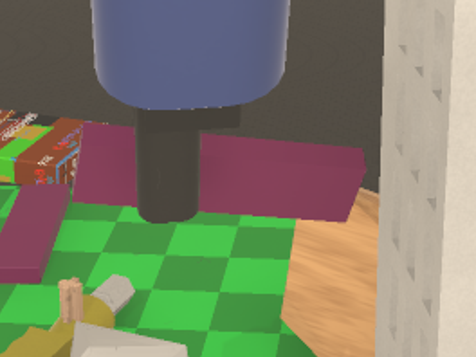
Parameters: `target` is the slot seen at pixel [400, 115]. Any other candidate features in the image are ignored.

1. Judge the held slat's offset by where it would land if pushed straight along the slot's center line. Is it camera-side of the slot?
Yes.

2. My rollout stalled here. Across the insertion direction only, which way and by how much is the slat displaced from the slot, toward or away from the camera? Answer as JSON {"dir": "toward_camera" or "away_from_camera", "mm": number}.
{"dir": "toward_camera", "mm": 4.2}

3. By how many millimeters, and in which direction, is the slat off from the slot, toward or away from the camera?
4.2 mm toward the camera

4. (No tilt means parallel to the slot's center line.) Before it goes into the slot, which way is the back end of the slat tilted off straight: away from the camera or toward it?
The back end is tilted 4° toward the camera.

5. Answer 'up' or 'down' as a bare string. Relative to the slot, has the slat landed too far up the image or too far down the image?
down

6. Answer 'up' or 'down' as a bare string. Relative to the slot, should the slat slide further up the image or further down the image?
up

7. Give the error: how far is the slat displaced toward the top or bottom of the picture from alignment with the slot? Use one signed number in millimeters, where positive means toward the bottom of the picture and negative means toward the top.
+15.0 mm

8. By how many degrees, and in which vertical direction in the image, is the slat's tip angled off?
9° down

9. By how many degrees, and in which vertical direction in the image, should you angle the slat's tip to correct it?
9° up

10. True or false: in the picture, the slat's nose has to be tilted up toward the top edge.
True
